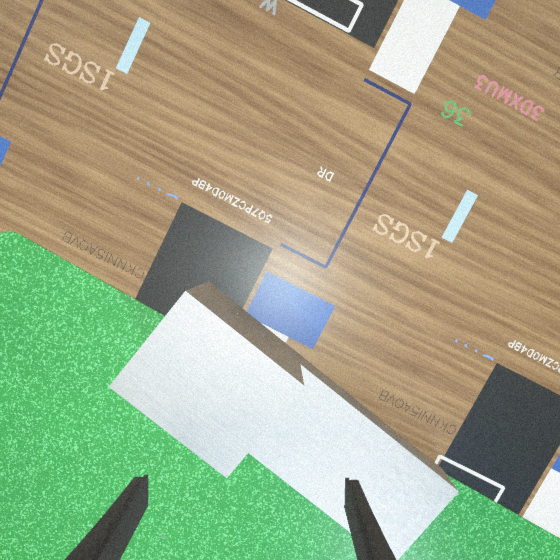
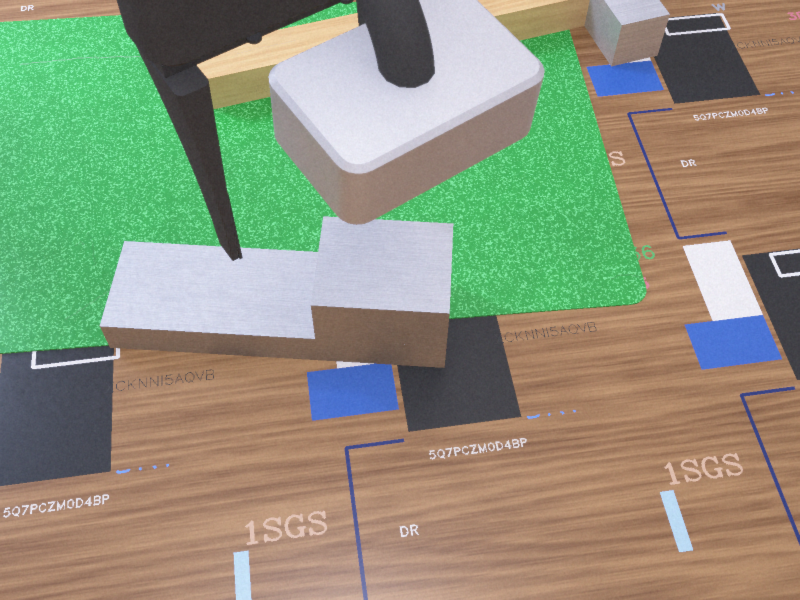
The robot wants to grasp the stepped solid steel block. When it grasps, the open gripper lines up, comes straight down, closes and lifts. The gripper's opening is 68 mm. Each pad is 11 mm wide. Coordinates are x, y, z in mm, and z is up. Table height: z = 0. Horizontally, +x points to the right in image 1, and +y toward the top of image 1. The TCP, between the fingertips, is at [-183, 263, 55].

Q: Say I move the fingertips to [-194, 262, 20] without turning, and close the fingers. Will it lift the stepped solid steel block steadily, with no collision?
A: No.

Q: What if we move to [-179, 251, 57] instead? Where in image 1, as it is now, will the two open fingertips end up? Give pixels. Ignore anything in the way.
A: [158, 525] and [356, 528]

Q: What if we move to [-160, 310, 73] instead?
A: [203, 371] and [439, 375]
